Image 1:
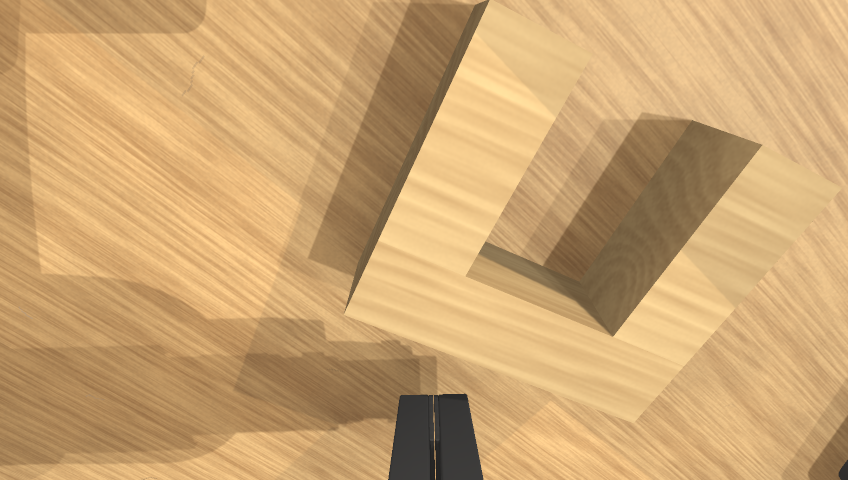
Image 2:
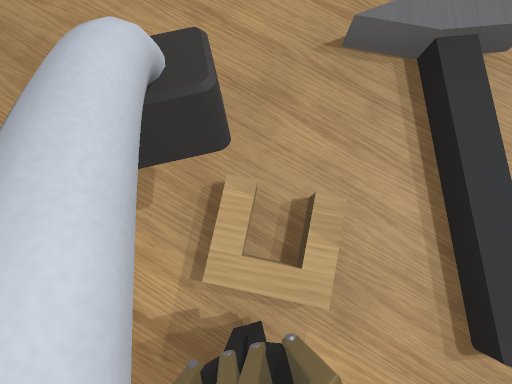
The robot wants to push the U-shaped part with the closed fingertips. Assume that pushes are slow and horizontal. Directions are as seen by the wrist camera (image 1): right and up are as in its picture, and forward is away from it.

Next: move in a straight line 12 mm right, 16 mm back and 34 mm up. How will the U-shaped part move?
It slides, and turns clockwise by about 5° (seen from above).

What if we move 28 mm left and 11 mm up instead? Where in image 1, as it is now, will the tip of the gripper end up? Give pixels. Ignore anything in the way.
(328, 384)

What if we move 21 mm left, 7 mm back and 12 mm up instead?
(350, 388)

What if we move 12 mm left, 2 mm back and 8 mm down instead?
(386, 459)
